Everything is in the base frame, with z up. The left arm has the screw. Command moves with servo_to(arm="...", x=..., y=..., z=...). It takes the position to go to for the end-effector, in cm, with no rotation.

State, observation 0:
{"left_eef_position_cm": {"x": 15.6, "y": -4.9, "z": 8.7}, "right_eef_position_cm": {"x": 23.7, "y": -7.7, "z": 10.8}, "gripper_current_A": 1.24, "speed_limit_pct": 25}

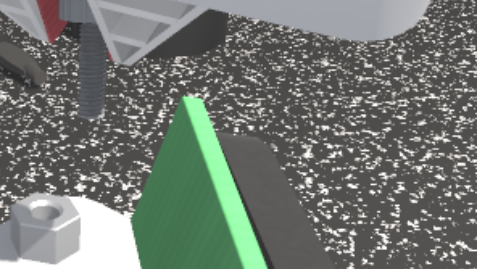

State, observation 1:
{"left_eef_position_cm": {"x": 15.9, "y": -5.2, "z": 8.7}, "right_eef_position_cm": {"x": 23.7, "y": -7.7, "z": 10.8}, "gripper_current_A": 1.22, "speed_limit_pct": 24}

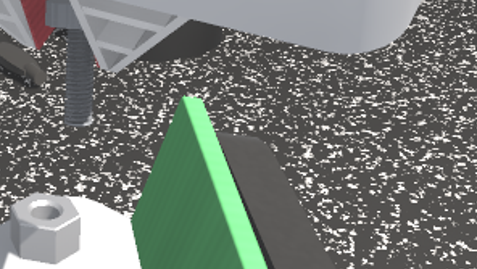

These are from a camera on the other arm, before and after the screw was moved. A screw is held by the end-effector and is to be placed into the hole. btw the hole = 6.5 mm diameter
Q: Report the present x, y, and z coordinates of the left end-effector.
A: {"x": 15.9, "y": -5.2, "z": 8.7}

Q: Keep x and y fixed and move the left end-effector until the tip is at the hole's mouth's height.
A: servo_to(arm="left", x=15.9, y=-5.2, z=6.2)

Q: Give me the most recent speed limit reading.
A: 24%
